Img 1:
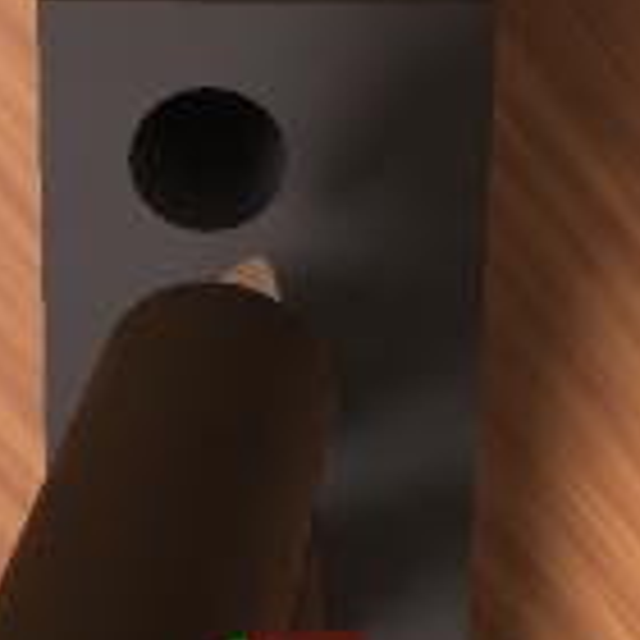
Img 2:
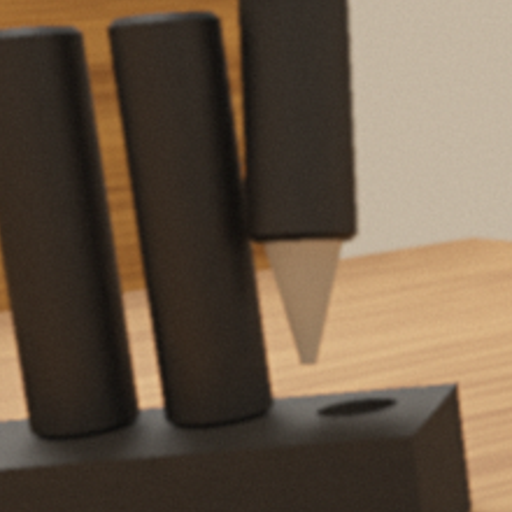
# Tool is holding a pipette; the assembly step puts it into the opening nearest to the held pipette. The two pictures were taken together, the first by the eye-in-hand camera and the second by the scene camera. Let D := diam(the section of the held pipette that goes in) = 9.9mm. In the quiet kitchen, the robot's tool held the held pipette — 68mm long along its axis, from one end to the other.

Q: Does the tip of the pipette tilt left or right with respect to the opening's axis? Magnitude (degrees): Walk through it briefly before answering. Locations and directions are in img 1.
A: Tip at [255, 270]
30 mm back along its center line: [176, 512]
If it were straight, that would be at [263, 539]
The difference has a component of 86.7 px left
At about 19.06 px/mm, that's 86.7 / 19.06 = 4.5 mm
Its tail end leans asin(4.5 / 30) = 9° that way, so its tip points right
So: Right, 9 deg
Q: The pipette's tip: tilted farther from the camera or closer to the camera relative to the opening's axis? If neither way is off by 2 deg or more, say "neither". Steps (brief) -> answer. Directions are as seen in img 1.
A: Tip at [255, 270]
30 mm back along its center line: [176, 512]
If it were straight, that would be at [263, 539]
The difference has a component of 24.1 px closer to the camera
At about 16.42 px/mm, that's 24.1 / 16.42 = 1.5 mm
Its tail end leans asin(1.5 / 30) = 3° that way, so its tip points farther from the camera
So: Farther
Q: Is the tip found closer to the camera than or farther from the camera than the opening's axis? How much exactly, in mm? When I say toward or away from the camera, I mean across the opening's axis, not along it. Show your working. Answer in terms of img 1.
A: Img 1: tip at [255, 270], opening at [208, 160]
Img 2: tip at [308, 365], opening at [357, 407]
Let g be the gap along the axis, d the offset away from img 1's camera, and s the offset to the right in img 1
s ≈ 3.1 mm
In img 1 it looks 7.0 mm out along the axis: 0.42 g + 0.91 d - 0.02 s = 7.0
In img 2 it looks 6.2 mm out along the axis: 0.98 g + 0.05 d - 0.19 s = 6.2
Solving: g = 6.7 mm, d = 4.7 mm
So: Farther, 4.7 mm
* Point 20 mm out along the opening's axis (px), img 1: [206, 306]
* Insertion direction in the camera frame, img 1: [-0.01, -0.32, 0.95]
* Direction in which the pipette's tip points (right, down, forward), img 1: [0.15, -0.28, 0.95]
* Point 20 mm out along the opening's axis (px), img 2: [337, 255]
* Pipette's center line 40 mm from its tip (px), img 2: [295, 51]
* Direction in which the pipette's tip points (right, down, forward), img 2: [0.04, 1.00, 0.01]
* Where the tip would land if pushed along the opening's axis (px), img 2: [315, 415]
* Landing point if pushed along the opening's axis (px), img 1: [254, 224]
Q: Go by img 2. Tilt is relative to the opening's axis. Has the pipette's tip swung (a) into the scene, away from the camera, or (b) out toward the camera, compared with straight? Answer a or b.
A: b
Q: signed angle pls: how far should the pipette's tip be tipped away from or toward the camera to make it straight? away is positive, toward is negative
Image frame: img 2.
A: +8°
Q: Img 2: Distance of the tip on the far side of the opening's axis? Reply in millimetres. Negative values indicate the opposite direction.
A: -1.7
